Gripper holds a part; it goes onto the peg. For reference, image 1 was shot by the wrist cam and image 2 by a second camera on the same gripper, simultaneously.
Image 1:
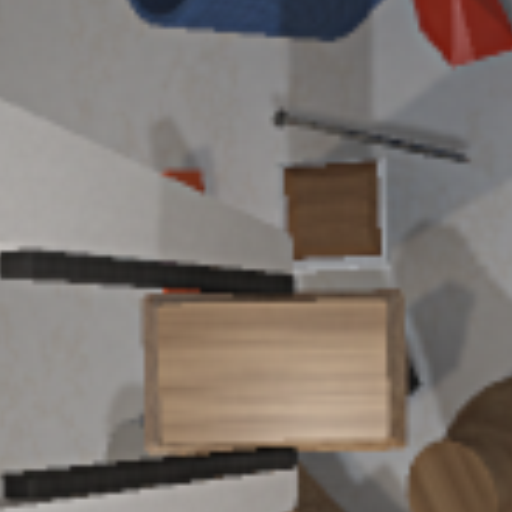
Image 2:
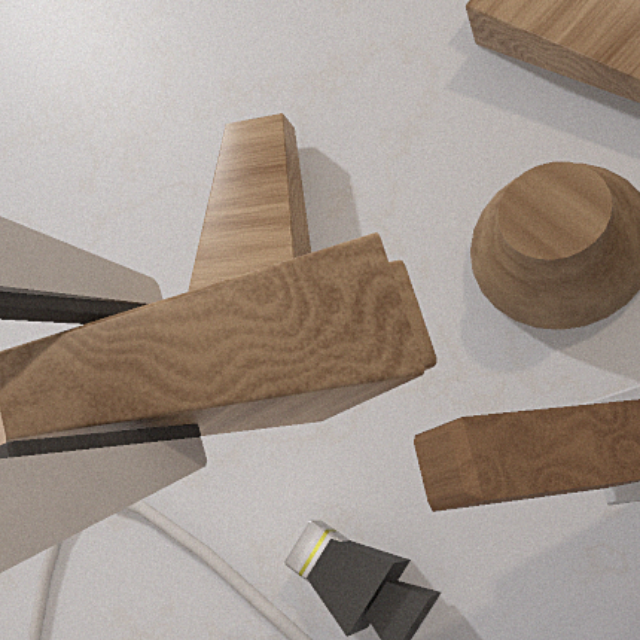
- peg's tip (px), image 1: (332, 210)
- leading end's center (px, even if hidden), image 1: (274, 371)
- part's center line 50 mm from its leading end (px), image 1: (273, 371)
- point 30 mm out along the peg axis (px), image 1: (332, 206)
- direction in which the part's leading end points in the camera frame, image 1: [0.04, 0.00, 1.00]
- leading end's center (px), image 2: (392, 327)
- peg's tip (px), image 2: (437, 467)
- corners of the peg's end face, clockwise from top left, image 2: (413, 443), (448, 430), (464, 492), (427, 501)
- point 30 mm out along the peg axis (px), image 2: (293, 484)
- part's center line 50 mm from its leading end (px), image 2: (130, 382)
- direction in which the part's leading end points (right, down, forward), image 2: [0.95, -0.20, 0.26]
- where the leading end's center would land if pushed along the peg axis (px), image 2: (438, 324)
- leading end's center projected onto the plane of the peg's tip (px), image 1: (277, 364)
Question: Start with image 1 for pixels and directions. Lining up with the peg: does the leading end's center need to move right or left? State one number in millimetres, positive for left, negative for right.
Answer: -8.8
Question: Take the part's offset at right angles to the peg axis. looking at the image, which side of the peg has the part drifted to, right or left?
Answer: left
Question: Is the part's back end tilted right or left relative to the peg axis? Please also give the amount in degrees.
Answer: right, 3°
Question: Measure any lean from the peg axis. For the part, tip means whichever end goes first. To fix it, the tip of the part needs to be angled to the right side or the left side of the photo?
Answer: It needs to be angled to the right side.
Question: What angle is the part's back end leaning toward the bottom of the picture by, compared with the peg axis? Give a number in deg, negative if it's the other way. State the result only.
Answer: -7
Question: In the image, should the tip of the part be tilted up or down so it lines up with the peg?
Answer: up
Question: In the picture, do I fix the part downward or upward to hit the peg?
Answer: Fix it upward in the picture.
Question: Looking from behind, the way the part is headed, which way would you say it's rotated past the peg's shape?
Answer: Clockwise.
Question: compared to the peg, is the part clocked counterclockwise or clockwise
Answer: clockwise
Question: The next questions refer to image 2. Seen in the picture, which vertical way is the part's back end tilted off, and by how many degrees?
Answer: Down, 7°
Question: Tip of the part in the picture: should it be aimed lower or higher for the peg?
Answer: lower
